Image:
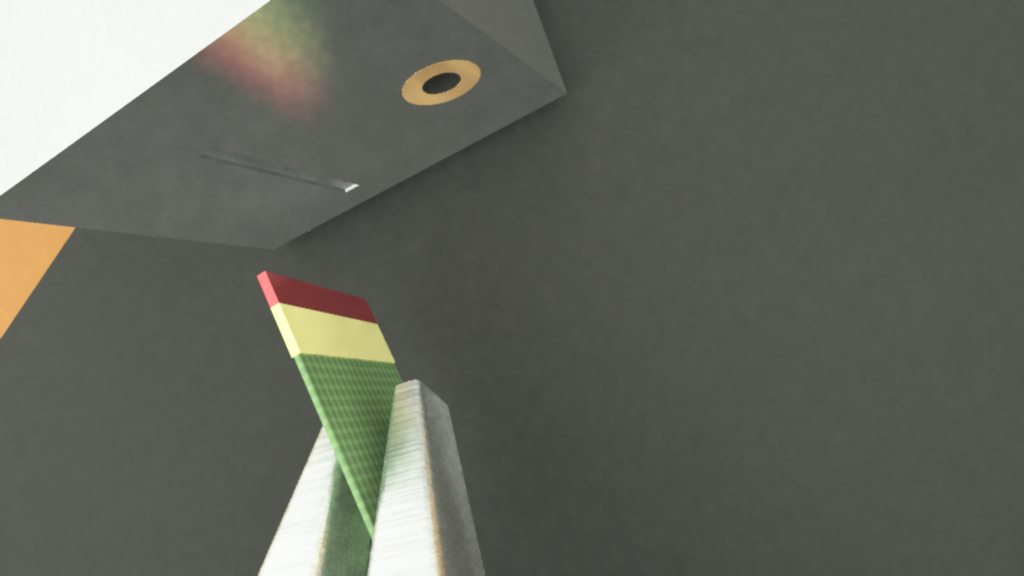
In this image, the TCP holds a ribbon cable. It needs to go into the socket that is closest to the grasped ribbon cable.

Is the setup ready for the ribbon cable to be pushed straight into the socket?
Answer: Not yet. Tilt the ribbon cable's back end 8° left and 6° away from the camera, pivoting on its tip. Turn it 12° counterclockwise, as seen from its back end. Shift the ribbon cable 2.8 mm toward the camera. Then push it straight in.

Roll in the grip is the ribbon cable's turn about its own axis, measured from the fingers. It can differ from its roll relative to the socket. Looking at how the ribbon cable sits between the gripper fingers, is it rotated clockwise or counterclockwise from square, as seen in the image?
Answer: Clockwise

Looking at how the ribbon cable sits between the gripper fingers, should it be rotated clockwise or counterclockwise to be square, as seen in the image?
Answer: Counterclockwise
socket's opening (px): (288, 172)
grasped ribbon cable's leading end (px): (318, 288)
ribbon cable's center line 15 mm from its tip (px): (367, 397)
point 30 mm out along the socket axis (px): (353, 407)
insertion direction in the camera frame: [-0.31, -0.93, 0.19]
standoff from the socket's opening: 14.5 mm
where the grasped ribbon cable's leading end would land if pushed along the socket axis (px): (288, 182)
